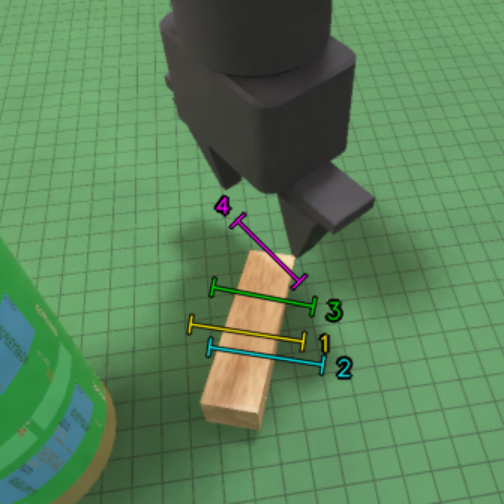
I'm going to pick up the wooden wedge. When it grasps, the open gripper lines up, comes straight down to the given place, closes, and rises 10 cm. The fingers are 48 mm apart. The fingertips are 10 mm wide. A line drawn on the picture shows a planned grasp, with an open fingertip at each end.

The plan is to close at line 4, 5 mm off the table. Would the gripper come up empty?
Yes.
